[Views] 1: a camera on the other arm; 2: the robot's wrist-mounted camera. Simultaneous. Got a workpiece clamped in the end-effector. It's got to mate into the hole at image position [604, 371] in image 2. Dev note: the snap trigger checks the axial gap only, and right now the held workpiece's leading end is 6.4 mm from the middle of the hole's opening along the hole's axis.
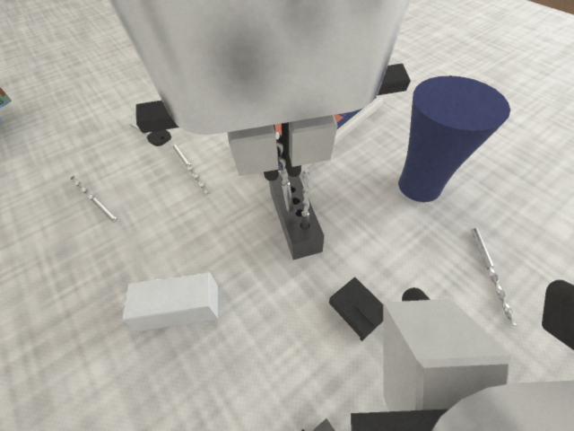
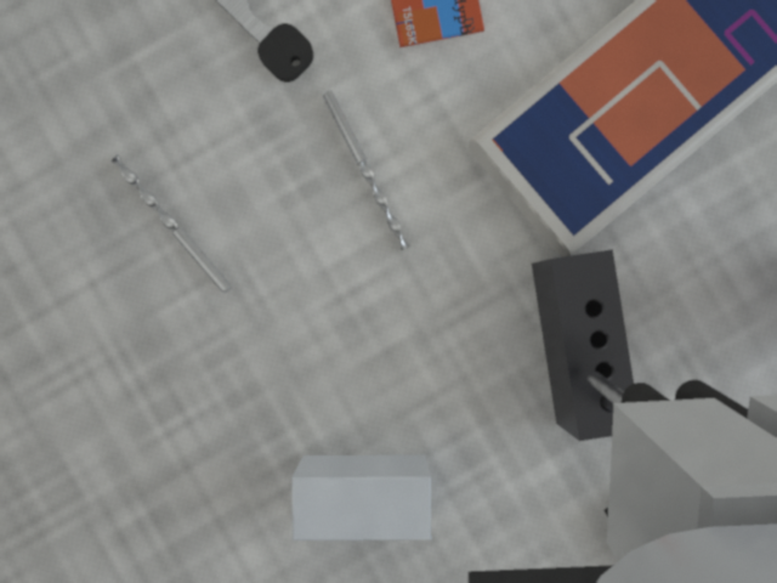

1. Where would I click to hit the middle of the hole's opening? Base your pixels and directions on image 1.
(300, 212)

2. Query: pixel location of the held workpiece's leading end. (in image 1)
(290, 209)

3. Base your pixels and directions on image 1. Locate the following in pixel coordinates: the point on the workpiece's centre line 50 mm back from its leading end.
(281, 158)

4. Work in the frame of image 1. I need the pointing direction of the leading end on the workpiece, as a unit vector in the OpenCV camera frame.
[0.08, 0.46, 0.89]

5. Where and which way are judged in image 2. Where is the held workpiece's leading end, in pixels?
(593, 378)

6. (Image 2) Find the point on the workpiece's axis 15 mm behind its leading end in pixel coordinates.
(614, 393)

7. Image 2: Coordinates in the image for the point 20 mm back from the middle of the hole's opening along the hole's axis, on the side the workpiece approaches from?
(638, 382)

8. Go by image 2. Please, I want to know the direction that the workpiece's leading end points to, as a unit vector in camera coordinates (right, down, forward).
[0.08, -0.11, 0.99]

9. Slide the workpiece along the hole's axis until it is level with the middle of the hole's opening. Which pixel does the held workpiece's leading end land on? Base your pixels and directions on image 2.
(584, 374)

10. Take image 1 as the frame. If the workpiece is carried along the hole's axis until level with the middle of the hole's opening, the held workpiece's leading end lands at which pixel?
(290, 215)

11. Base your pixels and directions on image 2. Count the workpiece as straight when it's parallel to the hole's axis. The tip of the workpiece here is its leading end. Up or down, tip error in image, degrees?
Up 8°

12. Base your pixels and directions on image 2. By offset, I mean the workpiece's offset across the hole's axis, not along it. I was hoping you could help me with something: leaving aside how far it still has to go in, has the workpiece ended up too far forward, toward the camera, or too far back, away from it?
forward

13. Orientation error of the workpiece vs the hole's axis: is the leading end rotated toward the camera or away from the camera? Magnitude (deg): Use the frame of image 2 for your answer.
Away, 2 degrees

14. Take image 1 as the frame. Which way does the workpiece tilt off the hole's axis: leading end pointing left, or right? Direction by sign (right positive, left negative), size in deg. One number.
3
